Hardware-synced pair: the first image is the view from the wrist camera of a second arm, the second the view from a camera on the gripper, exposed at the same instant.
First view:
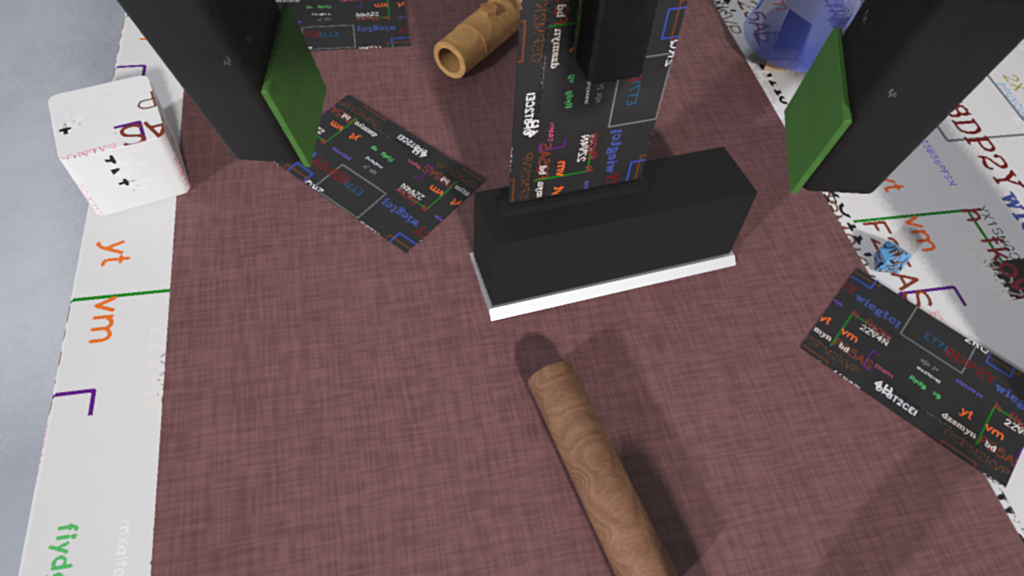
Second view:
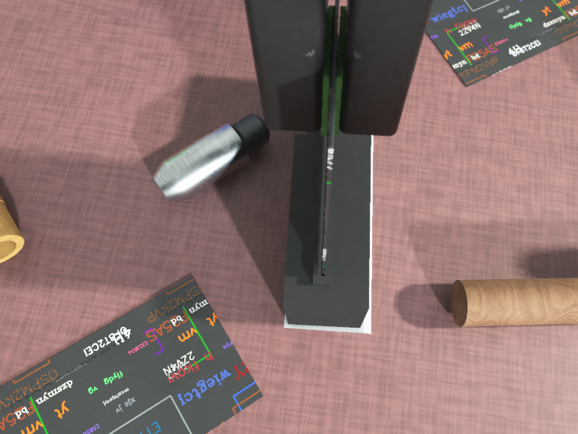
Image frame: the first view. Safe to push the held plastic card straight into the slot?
Yes. It's lined up and straight, so push it straight in.
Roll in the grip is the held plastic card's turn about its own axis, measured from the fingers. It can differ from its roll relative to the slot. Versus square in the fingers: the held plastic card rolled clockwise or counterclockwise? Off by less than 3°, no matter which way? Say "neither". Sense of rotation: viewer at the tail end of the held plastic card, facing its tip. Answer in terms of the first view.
neither
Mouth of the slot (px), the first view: [575, 191]
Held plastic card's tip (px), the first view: [575, 189]
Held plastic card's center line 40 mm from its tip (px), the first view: [590, 103]
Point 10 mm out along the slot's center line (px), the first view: [578, 172]
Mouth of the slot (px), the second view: [326, 199]
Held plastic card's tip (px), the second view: [326, 197]
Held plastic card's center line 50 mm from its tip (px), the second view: [330, 121]
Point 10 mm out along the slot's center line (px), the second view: [326, 187]
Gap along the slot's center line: 1 mm
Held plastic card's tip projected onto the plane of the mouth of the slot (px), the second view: [326, 199]
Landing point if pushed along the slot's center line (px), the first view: [575, 191]
